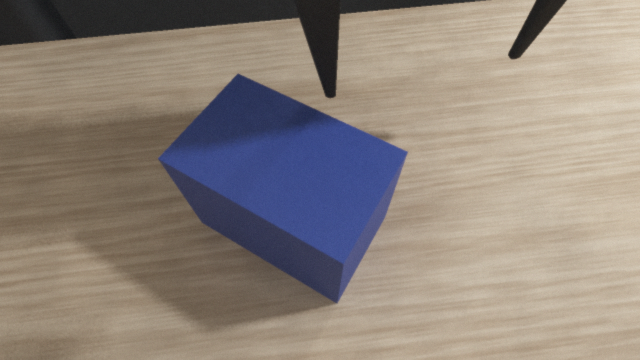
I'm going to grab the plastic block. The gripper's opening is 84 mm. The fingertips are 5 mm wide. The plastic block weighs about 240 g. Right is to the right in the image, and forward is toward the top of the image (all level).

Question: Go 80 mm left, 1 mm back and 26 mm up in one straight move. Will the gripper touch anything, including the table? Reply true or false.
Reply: false
